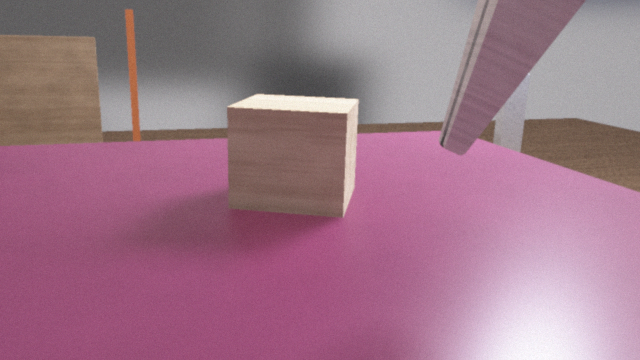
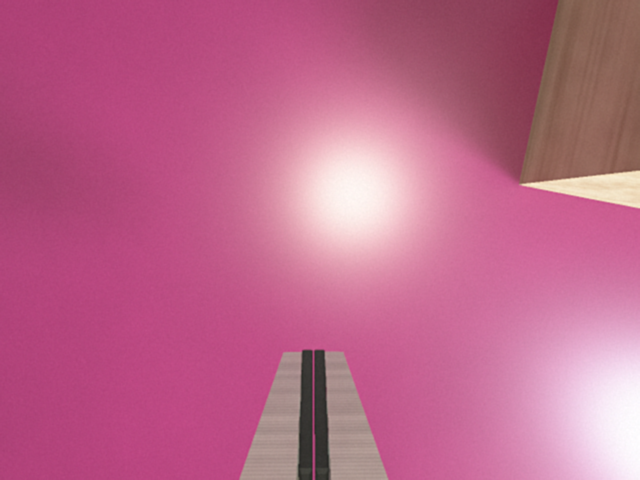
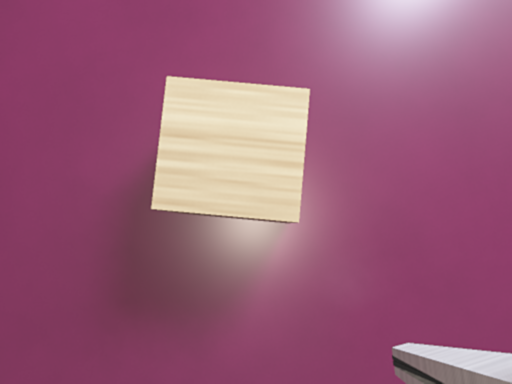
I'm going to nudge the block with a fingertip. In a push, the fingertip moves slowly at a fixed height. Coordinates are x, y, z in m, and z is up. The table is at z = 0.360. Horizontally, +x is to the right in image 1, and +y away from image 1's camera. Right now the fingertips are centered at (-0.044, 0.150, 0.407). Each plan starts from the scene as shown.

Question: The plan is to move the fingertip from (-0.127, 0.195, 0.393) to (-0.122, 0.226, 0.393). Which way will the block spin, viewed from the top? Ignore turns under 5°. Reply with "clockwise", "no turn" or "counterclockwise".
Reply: clockwise

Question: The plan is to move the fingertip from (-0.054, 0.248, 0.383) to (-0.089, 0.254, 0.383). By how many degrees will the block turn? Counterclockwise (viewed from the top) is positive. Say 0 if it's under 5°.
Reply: 22

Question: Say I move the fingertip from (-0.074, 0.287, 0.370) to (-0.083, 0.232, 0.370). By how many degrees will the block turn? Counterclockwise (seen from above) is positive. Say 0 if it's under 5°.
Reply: -39

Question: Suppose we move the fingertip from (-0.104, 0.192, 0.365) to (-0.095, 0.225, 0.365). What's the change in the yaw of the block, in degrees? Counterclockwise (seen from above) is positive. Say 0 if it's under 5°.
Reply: 36

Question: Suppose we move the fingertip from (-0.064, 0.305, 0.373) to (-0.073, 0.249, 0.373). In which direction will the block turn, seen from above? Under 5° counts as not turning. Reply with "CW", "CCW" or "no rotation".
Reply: CW

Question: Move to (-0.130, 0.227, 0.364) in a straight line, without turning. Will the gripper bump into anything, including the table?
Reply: Yes.

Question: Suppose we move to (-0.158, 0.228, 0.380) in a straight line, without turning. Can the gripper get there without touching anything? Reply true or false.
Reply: false

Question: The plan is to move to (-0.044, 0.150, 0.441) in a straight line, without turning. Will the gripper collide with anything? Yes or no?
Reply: No

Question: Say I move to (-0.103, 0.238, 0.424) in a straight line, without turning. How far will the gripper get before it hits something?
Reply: All the way
